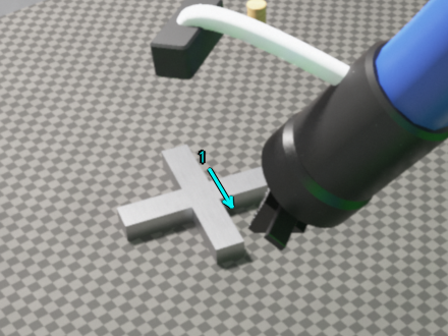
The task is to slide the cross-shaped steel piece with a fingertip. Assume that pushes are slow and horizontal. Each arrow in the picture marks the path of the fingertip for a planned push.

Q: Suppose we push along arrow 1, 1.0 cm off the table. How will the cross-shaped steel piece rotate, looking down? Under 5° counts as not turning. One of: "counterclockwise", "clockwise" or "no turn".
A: clockwise
